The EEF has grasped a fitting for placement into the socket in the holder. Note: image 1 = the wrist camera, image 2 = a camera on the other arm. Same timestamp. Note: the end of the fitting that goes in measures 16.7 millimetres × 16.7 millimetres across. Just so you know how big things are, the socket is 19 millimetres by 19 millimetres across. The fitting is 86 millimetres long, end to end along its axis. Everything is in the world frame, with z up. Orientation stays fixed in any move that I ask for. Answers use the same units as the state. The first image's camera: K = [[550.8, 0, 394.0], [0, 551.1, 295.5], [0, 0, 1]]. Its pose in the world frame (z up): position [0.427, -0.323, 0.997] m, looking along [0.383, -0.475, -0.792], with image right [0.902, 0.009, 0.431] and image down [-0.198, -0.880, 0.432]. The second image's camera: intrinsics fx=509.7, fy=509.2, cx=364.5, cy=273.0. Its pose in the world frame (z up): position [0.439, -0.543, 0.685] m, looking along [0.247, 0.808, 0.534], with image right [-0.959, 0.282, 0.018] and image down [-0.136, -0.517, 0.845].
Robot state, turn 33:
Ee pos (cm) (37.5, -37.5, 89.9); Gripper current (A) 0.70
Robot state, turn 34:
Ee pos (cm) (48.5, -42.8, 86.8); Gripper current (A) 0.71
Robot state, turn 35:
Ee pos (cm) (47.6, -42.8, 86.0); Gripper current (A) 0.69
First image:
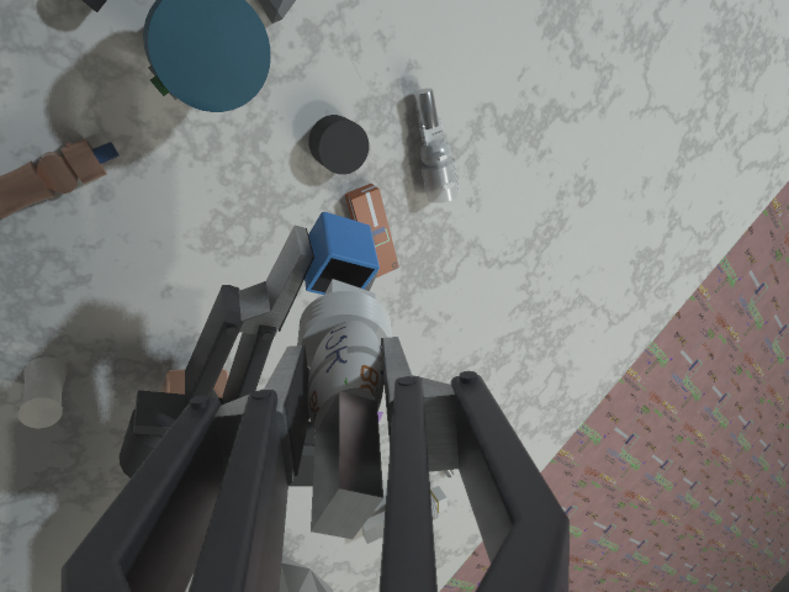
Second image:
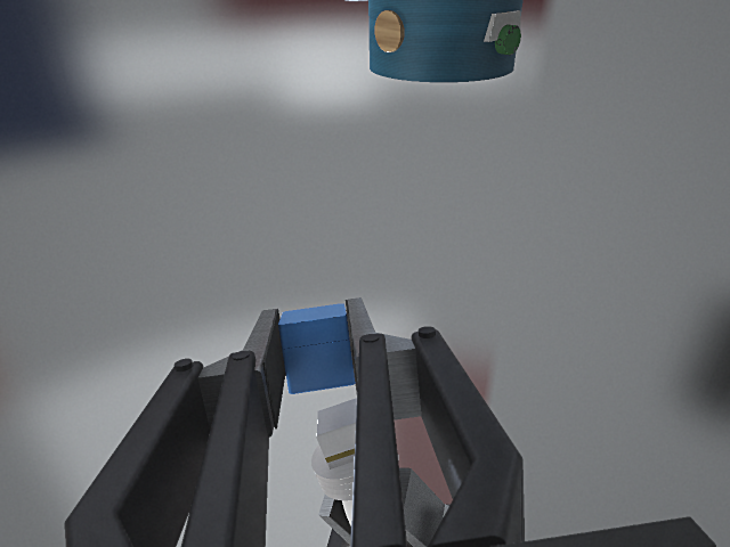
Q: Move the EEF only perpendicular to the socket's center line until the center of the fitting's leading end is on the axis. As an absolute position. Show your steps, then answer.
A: Now at (47.6, -42.8, 86.0)
Move by (0.2, -0.5, -0.2)
x: 47.6 + 0.2 = 47.8
y: -42.8 - 0.5 = -43.3
z: 86.0 - 0.2 = 85.8
Answer: (47.8, -43.3, 85.8)
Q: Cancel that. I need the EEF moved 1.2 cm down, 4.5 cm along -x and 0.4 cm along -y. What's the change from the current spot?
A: (-4.5, -0.4, -1.2)
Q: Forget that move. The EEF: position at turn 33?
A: (37.5, -37.5, 89.9)
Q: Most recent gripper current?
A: 0.69 A
